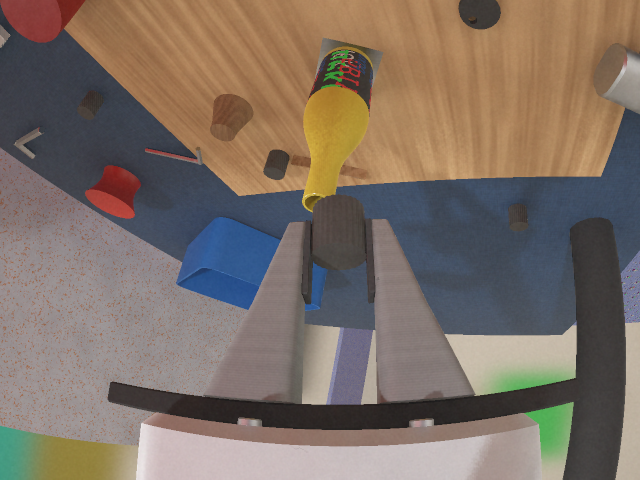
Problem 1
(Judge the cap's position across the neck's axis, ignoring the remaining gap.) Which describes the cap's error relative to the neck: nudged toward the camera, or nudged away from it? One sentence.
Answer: It's nudged toward the camera.
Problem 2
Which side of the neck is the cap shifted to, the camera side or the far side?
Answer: The camera side, 4 mm.
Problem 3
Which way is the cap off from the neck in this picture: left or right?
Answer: right
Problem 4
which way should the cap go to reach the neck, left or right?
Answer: left
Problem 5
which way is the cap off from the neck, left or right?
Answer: right
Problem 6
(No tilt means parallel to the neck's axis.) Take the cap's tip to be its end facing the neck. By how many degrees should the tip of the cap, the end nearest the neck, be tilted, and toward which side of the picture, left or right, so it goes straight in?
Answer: 8° to the right
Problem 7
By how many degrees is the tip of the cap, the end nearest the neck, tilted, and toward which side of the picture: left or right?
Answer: 8° to the left
